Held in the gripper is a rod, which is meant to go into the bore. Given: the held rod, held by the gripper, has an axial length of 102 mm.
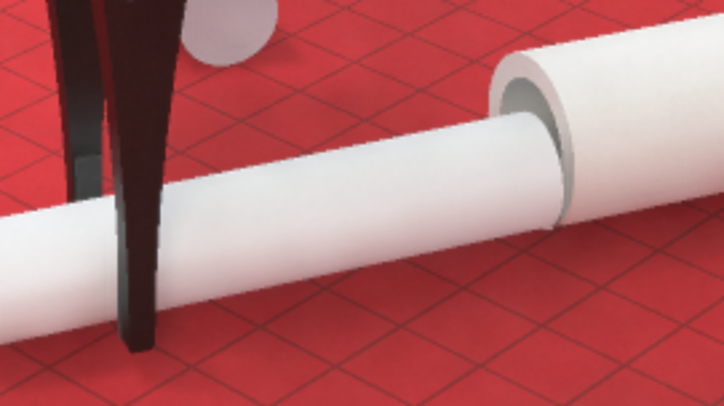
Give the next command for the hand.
Shift the rod 5 mm up in the image and 2 mm farther from the camera. Then push it straight in.
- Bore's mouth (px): (530, 140)
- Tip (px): (535, 169)
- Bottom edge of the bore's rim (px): (543, 204)
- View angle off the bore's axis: 64°
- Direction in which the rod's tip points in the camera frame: [0.95, -0.18, 0.25]
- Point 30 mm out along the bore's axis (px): (372, 172)
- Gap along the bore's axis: 1 mm
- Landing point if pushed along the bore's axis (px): (542, 167)
